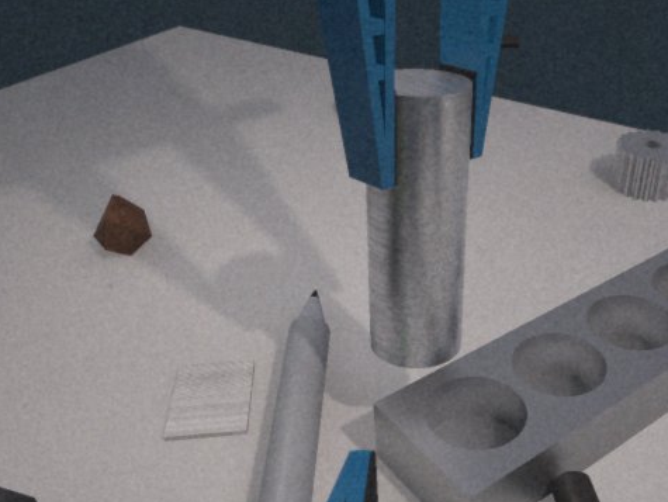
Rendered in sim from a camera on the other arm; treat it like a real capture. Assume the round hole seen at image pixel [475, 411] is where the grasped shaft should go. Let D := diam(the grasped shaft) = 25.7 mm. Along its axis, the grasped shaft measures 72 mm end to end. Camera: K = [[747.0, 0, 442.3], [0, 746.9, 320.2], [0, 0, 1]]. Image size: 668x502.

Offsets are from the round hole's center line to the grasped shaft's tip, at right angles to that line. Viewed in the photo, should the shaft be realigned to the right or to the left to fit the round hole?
Right
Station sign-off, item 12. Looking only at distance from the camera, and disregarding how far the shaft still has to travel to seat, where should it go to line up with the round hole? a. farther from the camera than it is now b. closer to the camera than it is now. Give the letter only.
b
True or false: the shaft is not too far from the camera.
False
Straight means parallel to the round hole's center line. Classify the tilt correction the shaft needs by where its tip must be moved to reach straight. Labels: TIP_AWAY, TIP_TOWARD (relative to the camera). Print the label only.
TIP_AWAY
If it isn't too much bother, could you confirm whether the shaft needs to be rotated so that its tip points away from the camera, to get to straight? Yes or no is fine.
Yes
